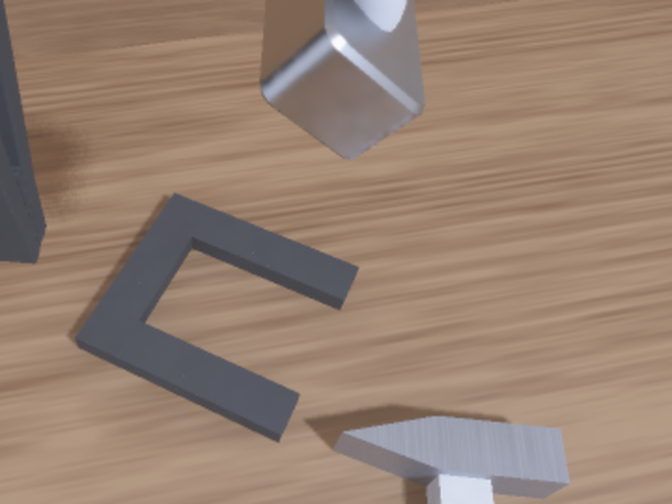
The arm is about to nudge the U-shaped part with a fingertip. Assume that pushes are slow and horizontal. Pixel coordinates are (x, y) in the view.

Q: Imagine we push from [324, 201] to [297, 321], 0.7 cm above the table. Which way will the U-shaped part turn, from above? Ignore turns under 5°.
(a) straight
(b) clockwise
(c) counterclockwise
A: b
